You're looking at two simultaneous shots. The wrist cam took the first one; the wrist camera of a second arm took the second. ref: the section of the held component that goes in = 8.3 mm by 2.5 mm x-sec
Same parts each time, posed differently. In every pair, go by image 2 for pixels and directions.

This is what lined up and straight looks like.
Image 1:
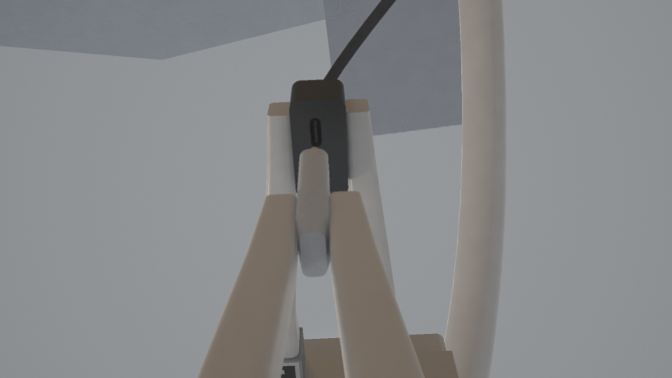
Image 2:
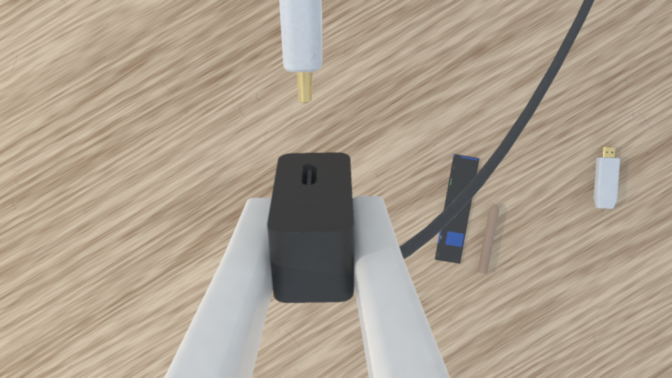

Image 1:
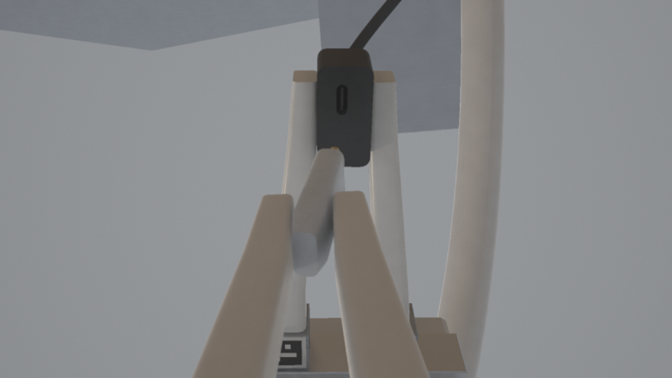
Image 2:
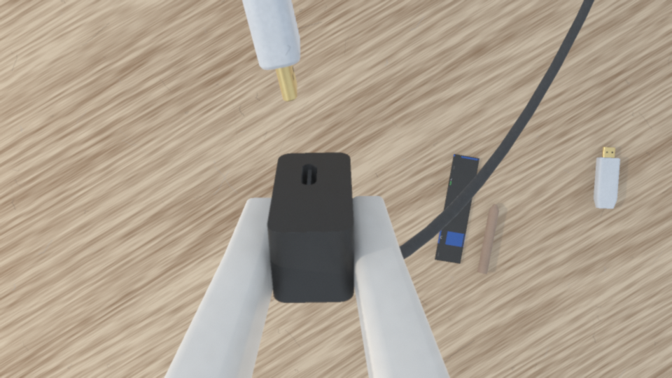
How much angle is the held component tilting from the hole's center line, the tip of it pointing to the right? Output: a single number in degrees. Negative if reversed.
10
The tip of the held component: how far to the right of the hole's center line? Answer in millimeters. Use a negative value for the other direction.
-3
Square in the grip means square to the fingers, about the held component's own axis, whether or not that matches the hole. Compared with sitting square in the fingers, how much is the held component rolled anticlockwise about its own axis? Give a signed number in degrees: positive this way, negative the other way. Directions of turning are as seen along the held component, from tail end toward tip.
0
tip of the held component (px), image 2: [290, 92]
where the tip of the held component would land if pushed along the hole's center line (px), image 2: [296, 194]

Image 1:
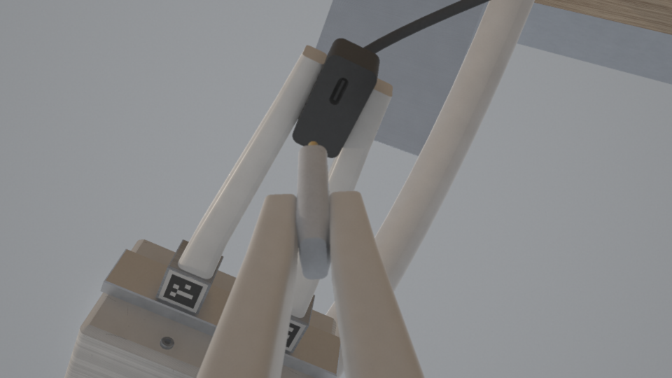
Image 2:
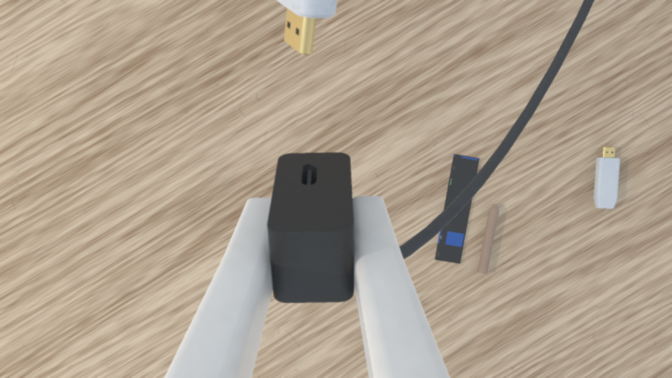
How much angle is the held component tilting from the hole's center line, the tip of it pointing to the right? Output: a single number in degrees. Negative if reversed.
-9
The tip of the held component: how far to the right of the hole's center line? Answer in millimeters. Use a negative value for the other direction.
-1
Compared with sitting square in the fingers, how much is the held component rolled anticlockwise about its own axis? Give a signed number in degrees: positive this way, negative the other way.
0
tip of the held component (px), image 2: [297, 47]
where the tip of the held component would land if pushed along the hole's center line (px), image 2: [305, 191]

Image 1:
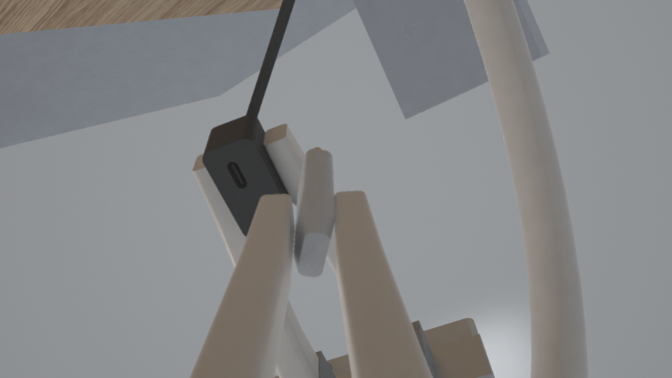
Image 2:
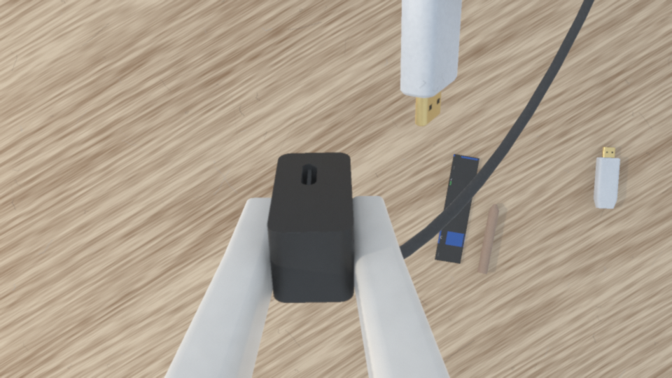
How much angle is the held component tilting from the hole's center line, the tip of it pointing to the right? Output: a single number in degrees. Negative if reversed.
1
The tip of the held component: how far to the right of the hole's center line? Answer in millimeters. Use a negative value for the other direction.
24
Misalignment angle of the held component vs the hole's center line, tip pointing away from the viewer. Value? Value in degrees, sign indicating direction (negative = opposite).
-1
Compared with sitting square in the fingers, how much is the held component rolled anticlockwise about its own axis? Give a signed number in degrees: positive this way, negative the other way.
-14
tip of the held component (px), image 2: [427, 119]
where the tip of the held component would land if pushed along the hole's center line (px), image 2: [424, 168]

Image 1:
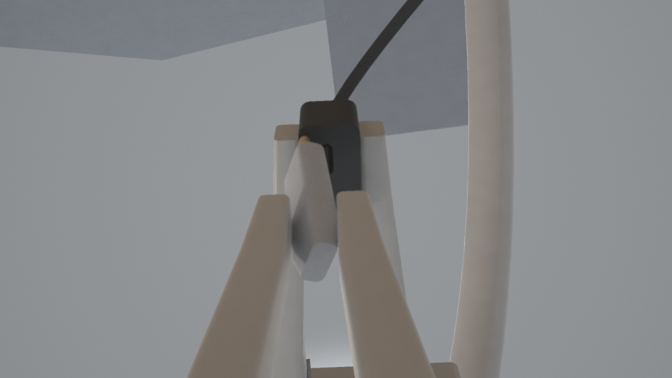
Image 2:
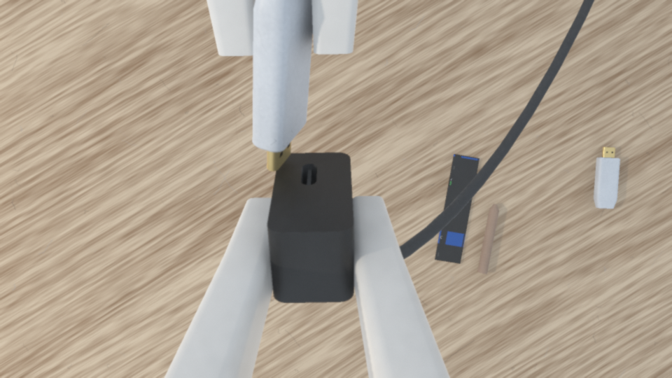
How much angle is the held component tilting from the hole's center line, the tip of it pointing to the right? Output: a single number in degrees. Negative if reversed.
-5
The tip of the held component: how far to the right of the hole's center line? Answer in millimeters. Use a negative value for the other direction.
-6
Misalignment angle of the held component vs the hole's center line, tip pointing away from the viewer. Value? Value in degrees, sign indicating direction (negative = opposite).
9
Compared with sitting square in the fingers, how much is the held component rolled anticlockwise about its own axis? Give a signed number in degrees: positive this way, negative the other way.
-22
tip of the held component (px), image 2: [278, 161]
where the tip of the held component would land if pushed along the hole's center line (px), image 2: [279, 165]
